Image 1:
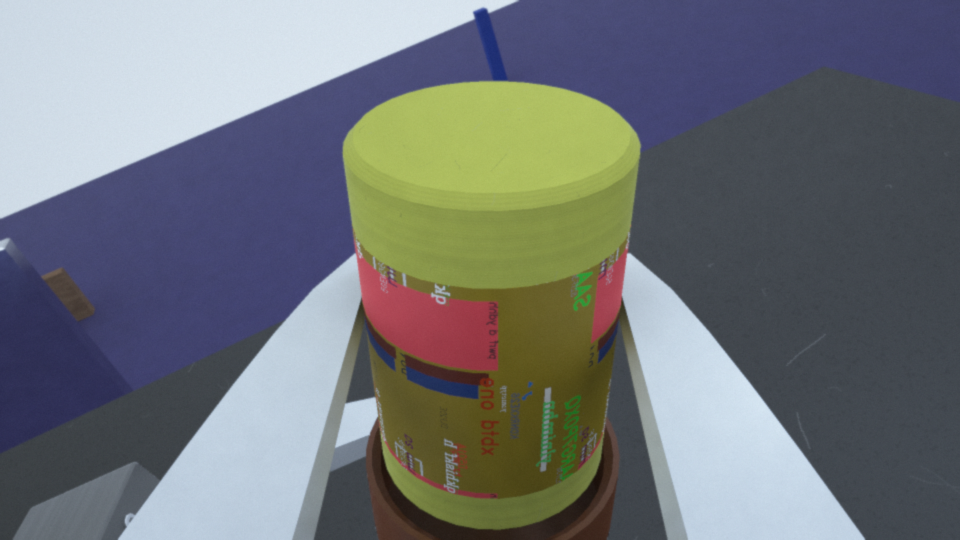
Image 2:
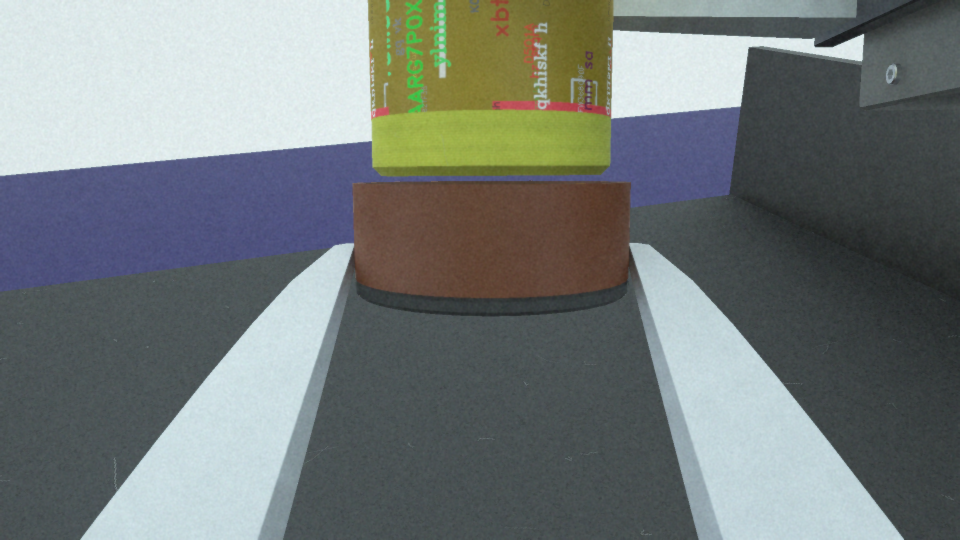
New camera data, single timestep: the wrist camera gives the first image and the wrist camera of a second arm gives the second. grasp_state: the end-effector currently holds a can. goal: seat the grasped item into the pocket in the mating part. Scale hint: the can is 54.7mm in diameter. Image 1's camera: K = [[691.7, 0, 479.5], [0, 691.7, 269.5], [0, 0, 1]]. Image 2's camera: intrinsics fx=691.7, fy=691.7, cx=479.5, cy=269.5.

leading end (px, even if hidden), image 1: (492, 439)
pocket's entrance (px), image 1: (492, 444)
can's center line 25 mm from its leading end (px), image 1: (491, 366)
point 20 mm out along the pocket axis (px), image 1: (491, 387)
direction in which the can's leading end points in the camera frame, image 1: [0.01, 0.82, 0.57]
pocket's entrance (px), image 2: (491, 182)
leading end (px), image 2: (491, 175)
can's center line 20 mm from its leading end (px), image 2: (490, 87)
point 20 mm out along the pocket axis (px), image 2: (491, 94)
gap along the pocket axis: 1.6 mm
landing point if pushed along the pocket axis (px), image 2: (491, 182)
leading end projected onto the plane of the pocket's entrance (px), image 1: (492, 444)
